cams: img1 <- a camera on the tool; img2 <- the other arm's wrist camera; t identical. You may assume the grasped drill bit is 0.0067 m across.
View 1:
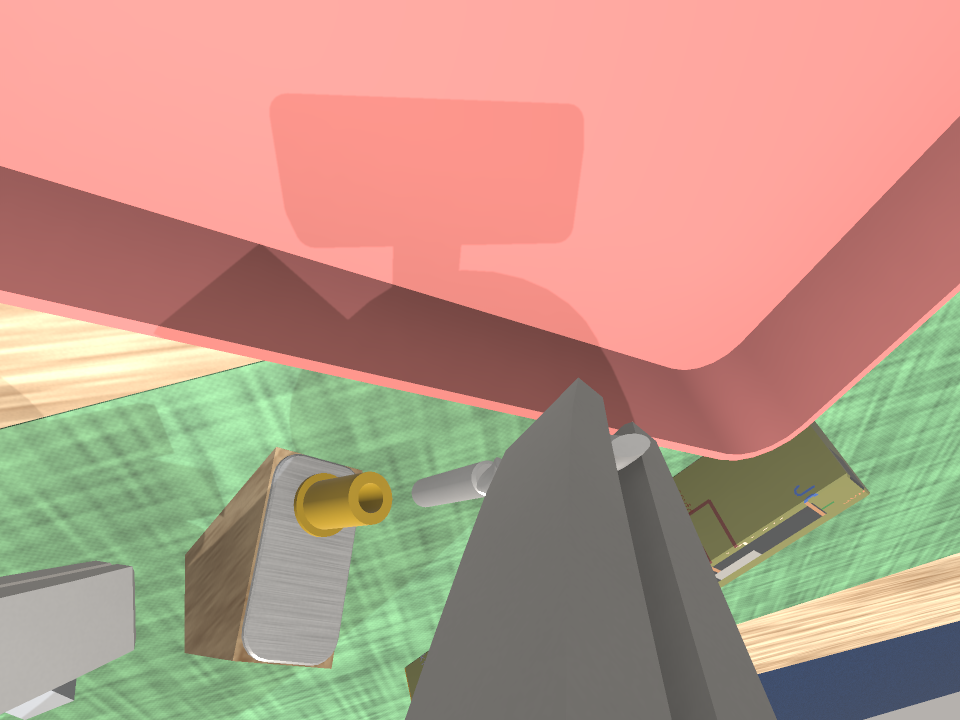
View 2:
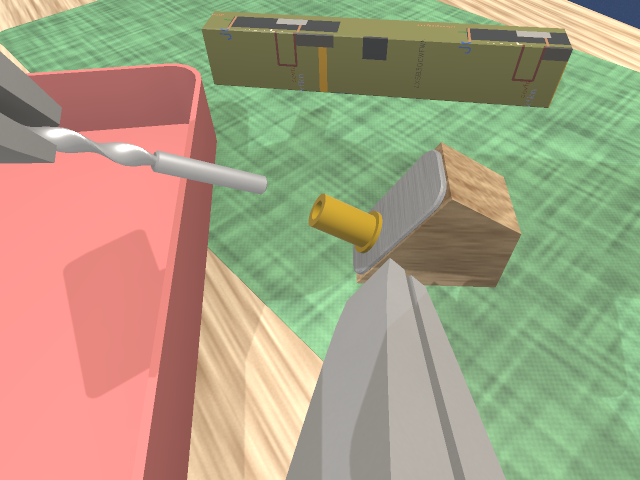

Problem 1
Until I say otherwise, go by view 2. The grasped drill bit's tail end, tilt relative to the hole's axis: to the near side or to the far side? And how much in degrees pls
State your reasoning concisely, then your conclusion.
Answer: If it were straight, the grasped drill bit would be seen about 80° from end-on
It's seen about 62° from end-on
Its tail end leans 80 - 62 = 18° to the near side, so its leading end points to the far side
So: near side, 18 degrees
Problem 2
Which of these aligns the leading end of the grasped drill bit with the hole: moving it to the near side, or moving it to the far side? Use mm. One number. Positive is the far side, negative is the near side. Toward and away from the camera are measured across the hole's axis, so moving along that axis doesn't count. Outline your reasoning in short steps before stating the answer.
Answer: View 2: leading end at [263, 185], hole at [316, 209]
View 1: leading end at [424, 492], hole at [370, 498]
Let g be the gap along the axis, d the offset away from view 2's camera, and s the offset downward in view 2
s ≈ -0.5 mm
In view 2 it looks 21.0 mm out along the axis: 0.95 g + 0.31 d = 21.0
In view 1 it looks 12.4 mm out along the axis: 0.57 g + 0.75 d - 0.34 s = 12.4
Solving: g = 22.3 mm, d = -0.7 mm
So: 0.7
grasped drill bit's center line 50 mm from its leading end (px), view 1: [515, 471]
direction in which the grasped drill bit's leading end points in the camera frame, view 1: [-0.38, 0.23, 0.89]
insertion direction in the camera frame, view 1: [-0.67, 0.21, 0.71]
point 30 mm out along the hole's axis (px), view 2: [242, 177]
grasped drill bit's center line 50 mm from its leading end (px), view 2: [113, 151]
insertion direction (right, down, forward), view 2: [0.87, 0.35, 0.35]
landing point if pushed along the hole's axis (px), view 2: [317, 208]
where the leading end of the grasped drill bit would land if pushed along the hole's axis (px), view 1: [370, 500]
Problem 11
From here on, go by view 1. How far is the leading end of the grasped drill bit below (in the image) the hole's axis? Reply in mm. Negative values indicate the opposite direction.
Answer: 0.6
